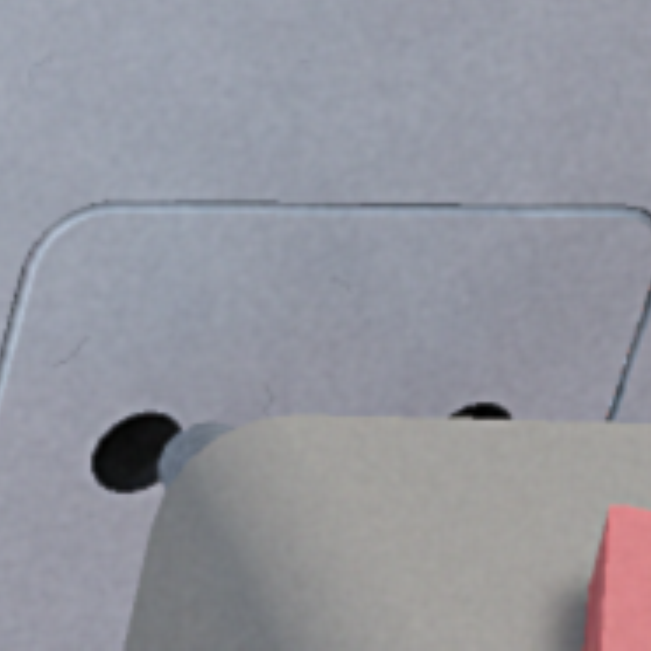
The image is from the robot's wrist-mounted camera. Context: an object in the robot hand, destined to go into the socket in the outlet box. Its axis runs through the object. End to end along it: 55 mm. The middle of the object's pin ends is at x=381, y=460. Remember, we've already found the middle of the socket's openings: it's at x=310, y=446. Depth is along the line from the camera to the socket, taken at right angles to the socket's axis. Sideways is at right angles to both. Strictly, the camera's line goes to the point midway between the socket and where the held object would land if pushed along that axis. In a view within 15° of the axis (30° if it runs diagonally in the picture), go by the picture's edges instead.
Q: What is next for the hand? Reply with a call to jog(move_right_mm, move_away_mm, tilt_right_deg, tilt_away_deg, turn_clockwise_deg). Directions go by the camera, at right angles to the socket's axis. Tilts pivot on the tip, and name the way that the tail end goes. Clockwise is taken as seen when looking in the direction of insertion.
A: jog(-2.6, 2.0, 0, 8, 0)
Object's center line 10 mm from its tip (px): x=449, y=566
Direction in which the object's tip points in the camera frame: [-0.40, -0.29, 0.87]
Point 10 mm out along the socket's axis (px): x=383, y=567
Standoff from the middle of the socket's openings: 5.7 mm
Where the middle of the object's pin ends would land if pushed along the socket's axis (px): x=338, y=393
